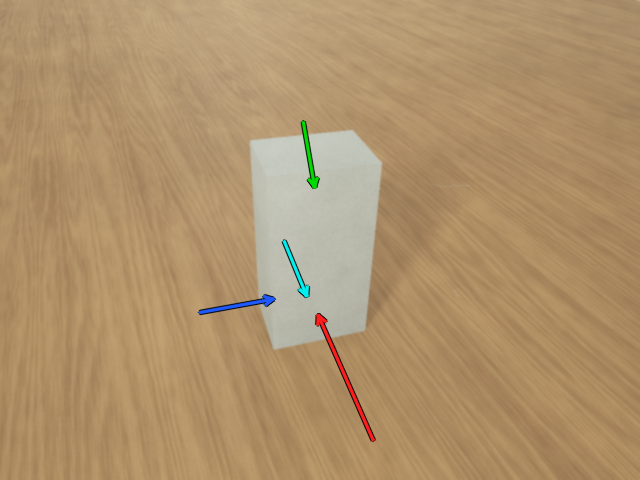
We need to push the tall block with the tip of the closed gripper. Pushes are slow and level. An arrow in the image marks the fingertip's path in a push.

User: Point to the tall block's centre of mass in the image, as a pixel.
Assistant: [311, 243]
